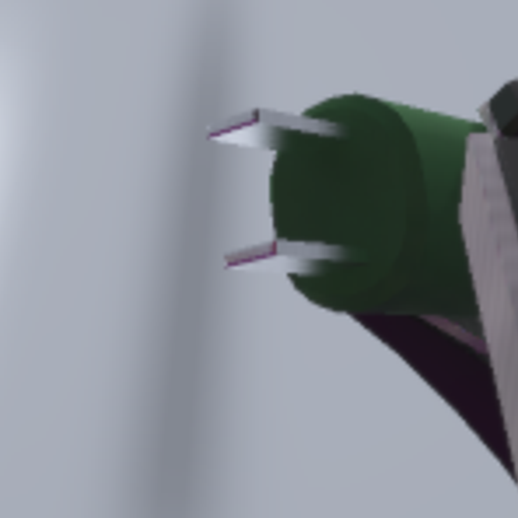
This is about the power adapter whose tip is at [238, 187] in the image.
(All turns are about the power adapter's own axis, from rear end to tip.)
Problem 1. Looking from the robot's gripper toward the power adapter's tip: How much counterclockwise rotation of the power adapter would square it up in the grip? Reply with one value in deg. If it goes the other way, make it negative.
-29
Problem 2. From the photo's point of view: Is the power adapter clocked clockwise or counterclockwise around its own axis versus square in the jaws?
clockwise
